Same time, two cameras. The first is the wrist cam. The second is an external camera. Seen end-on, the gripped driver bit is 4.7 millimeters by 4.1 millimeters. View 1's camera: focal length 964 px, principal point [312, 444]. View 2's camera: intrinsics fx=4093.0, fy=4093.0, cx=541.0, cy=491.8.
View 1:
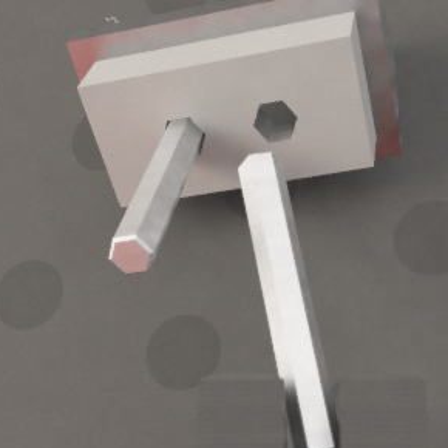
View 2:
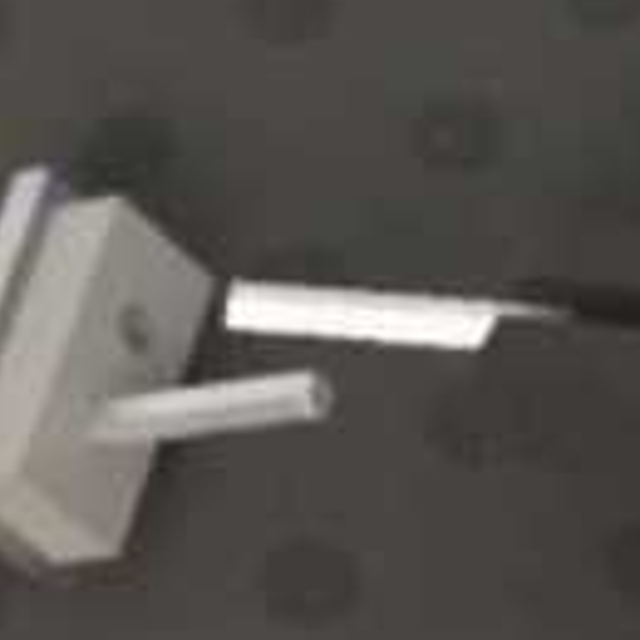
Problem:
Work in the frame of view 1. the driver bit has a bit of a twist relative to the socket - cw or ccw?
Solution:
cw
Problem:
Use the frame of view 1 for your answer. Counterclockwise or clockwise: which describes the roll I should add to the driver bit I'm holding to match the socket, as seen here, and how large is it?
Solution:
Counterclockwise, 13°.
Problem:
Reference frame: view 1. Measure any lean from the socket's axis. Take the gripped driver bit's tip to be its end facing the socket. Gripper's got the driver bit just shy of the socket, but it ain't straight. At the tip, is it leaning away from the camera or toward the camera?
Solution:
Toward
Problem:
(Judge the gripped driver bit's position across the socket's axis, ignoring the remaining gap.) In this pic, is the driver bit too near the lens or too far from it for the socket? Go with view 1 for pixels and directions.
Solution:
Too near
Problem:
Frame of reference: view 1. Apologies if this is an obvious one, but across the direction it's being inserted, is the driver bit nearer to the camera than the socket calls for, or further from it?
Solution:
nearer
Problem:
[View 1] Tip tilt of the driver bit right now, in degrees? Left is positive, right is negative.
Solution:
+24°
